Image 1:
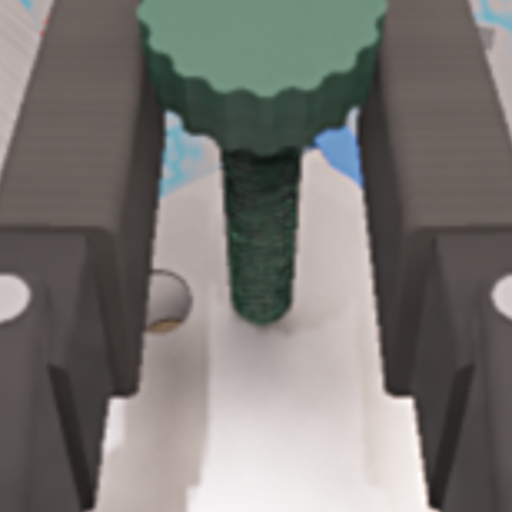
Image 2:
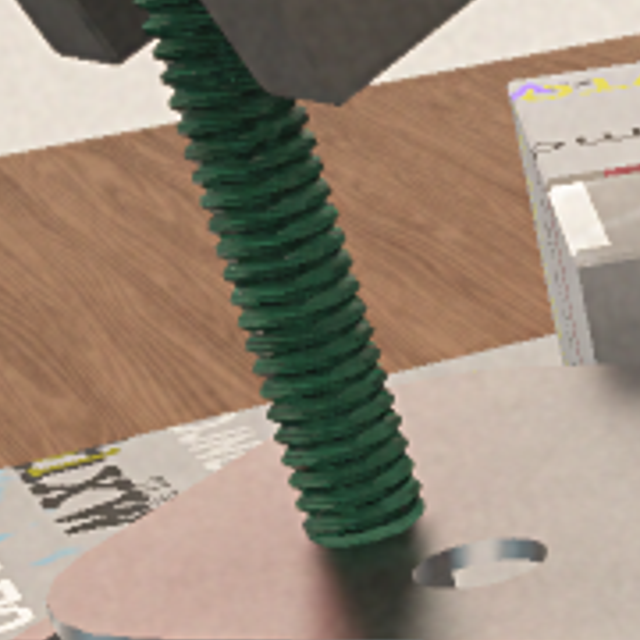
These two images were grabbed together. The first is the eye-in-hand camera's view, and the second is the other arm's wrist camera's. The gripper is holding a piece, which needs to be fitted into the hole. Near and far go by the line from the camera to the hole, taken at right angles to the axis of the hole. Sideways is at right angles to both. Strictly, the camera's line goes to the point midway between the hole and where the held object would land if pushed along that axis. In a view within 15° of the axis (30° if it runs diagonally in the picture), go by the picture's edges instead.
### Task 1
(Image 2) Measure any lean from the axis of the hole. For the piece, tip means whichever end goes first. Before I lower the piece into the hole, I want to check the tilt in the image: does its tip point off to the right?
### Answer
Yes
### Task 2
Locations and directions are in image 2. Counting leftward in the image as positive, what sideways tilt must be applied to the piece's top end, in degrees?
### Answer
-4°
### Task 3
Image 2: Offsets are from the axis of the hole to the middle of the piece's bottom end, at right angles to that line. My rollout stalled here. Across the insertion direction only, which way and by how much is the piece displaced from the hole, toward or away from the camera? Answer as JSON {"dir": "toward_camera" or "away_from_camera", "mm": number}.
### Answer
{"dir": "away_from_camera", "mm": 13.5}
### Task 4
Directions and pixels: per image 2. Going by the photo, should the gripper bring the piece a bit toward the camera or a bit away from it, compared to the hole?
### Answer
A bit toward the camera, 13.5 mm.
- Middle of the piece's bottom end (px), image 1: (261, 296)
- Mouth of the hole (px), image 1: (157, 301)
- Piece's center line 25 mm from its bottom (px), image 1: (261, 218)
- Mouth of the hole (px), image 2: (480, 562)
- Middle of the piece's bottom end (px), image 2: (367, 523)
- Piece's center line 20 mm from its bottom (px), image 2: (297, 297)
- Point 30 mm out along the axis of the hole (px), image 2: (401, 195)
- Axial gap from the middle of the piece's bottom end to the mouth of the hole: 0.5 mm
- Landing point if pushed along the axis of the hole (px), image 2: (369, 529)
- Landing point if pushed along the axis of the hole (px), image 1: (261, 298)
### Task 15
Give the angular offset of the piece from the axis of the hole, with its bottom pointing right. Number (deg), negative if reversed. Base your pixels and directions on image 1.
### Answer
0
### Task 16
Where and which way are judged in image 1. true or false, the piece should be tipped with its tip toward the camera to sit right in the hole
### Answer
false
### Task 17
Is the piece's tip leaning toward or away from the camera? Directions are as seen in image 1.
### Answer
It's leaning toward the camera.
